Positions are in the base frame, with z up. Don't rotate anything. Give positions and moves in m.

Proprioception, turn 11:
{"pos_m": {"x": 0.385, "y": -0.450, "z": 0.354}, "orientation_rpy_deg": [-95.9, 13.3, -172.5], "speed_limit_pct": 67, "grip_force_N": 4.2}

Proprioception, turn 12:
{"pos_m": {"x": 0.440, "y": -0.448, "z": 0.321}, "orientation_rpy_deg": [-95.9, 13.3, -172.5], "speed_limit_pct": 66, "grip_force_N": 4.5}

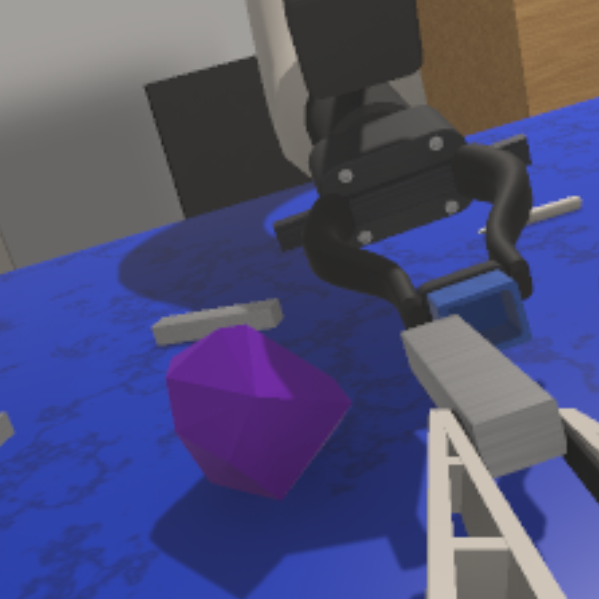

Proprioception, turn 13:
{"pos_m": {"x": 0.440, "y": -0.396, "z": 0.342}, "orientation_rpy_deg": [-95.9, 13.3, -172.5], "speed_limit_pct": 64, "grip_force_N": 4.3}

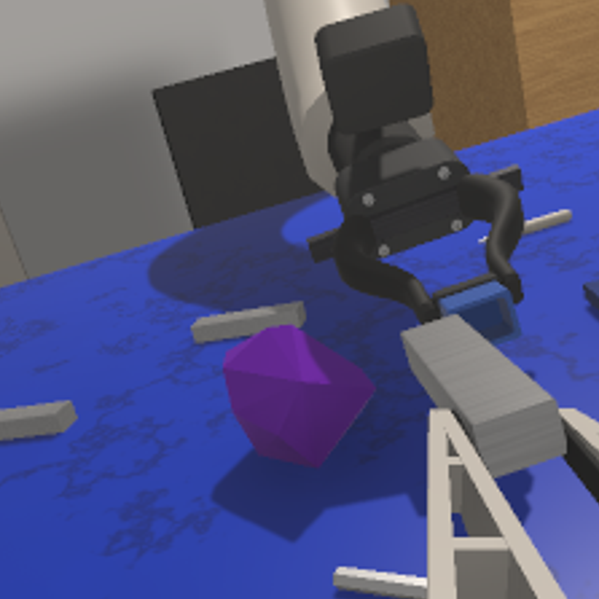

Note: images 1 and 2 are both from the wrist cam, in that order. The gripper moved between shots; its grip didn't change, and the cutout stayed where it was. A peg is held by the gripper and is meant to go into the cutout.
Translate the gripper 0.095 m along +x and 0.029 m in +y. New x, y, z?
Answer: {"x": 0.535, "y": -0.367, "z": 0.342}
